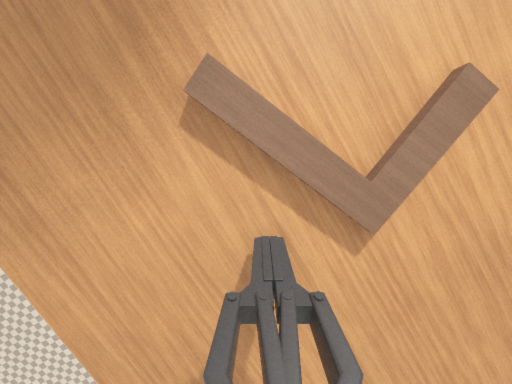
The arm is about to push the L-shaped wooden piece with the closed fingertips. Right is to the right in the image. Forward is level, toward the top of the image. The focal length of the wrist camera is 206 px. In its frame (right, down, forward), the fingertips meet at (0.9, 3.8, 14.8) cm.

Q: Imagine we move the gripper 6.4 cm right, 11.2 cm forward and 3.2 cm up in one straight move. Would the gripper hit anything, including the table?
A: No
